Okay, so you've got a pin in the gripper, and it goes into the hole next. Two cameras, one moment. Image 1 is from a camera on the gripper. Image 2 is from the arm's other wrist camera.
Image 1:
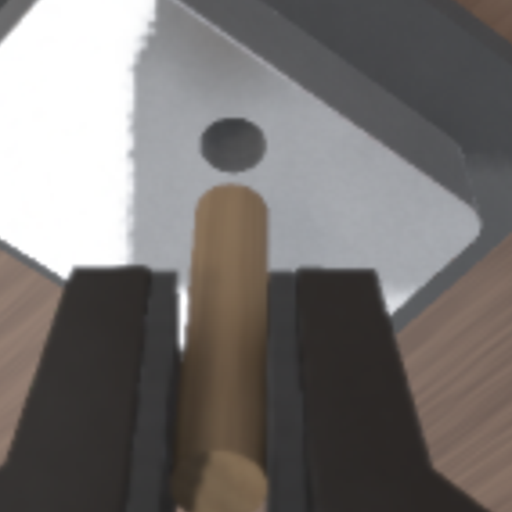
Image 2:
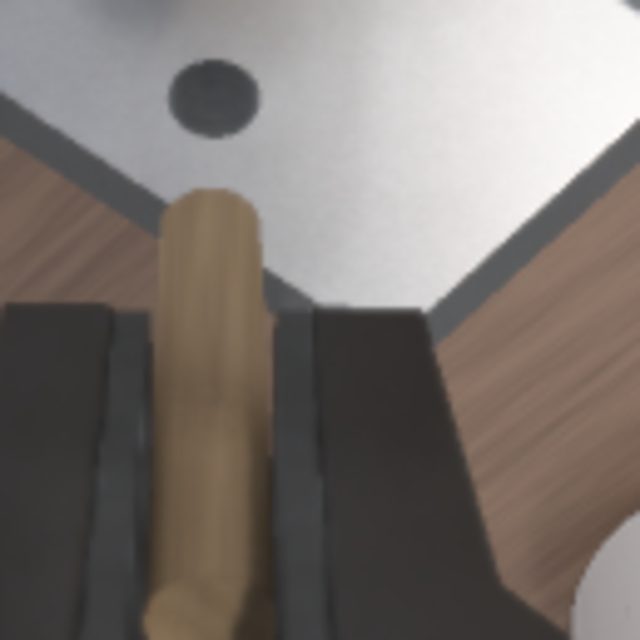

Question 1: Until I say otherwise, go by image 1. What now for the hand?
Move the pin 1.7 mm to the far side. Then slide it straight in.
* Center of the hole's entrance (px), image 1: (233, 145)
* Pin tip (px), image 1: (231, 213)
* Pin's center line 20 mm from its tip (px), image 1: (224, 364)
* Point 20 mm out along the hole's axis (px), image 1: (230, 270)
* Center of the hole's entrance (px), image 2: (214, 99)
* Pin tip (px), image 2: (210, 228)
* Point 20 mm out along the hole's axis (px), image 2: (209, 268)
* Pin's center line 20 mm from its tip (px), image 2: (211, 446)
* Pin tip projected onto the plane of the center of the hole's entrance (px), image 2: (214, 116)
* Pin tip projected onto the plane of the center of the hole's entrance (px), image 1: (233, 133)
